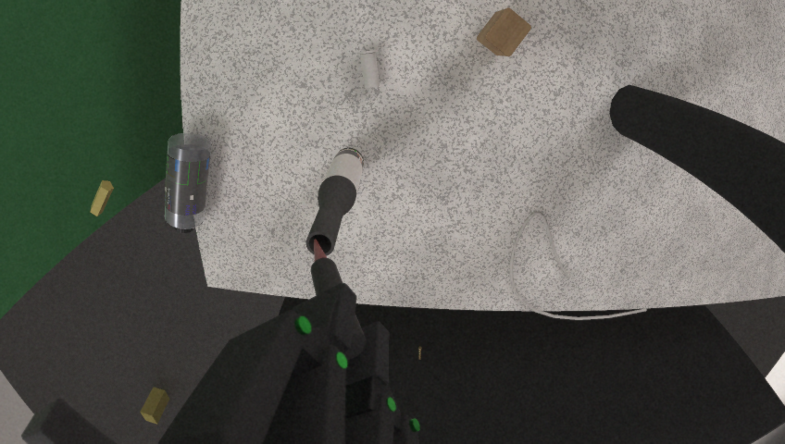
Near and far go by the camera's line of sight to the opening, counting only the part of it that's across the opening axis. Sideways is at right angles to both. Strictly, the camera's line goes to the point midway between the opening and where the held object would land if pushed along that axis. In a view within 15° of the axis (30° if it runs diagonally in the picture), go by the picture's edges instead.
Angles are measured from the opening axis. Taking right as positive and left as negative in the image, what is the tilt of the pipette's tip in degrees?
-12°

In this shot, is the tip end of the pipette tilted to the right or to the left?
It's tilted to the left.

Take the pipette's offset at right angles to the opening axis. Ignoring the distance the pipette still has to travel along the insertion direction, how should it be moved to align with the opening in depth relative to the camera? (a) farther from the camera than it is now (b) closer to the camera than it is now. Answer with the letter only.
a

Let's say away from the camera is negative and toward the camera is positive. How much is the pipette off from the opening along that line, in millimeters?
+3 mm

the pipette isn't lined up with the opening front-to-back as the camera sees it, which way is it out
forward, toward the camera

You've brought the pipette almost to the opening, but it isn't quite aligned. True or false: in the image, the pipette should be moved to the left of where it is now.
False

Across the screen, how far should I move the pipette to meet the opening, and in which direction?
4 mm to the right

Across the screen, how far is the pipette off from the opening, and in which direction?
4 mm to the left

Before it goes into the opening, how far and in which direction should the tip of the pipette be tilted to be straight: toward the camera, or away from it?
15° toward the camera
